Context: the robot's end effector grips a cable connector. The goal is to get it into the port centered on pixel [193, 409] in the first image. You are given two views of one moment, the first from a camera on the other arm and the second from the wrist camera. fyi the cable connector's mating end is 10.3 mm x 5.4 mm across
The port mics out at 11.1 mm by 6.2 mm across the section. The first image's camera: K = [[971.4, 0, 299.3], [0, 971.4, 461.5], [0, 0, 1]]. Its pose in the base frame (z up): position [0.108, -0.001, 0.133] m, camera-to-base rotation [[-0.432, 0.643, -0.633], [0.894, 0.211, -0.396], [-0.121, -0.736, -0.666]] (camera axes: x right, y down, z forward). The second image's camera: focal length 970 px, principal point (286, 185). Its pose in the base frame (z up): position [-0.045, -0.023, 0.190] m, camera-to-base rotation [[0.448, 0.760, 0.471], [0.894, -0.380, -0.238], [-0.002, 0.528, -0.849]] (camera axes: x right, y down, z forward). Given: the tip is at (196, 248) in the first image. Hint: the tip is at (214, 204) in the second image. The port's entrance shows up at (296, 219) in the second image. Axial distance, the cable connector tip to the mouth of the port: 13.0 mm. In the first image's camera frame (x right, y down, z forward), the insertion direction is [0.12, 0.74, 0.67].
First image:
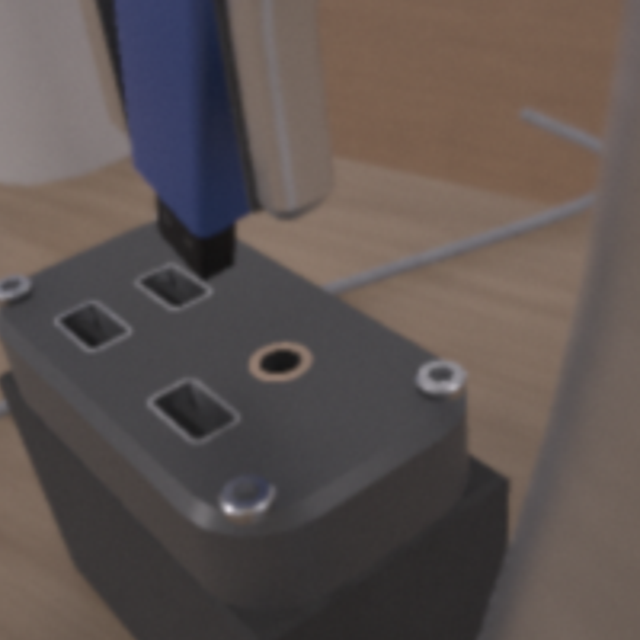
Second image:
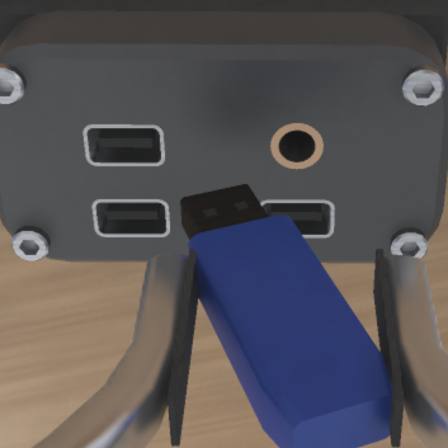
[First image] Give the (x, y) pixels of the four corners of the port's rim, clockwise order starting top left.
(149, 401), (190, 379), (238, 418), (196, 442)
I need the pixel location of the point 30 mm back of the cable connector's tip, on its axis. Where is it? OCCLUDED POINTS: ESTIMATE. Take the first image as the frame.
(189, 47)
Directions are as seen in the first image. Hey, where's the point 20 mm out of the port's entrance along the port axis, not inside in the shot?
(157, 269)
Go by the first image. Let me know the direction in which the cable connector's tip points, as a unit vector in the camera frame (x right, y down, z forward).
[-0.07, 0.47, 0.88]
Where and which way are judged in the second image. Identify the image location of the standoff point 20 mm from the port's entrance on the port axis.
(297, 296)
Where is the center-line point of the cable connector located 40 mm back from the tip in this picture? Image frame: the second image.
(327, 400)
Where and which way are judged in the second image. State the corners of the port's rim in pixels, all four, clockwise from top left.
(261, 202), (331, 203), (330, 234), (262, 234)
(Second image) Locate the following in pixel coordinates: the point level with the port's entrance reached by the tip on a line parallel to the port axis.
(220, 158)
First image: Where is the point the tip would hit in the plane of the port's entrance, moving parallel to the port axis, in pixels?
(215, 333)
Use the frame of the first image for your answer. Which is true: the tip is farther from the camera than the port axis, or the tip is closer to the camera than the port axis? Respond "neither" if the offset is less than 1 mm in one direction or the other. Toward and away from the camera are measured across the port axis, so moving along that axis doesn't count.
Farther
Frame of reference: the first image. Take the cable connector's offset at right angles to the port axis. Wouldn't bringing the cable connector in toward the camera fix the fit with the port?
Yes
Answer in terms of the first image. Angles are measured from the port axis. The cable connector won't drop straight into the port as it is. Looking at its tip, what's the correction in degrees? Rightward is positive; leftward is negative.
+6°
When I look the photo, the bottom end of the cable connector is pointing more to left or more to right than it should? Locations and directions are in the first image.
left
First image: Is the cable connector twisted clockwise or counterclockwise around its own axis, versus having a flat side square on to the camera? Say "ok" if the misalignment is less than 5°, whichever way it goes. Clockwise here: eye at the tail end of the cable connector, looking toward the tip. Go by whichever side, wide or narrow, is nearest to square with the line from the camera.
Counterclockwise
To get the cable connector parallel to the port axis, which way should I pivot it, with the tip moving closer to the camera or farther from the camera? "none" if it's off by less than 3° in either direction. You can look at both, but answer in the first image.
Closer
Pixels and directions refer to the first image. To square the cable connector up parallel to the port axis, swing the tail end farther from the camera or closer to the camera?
Farther
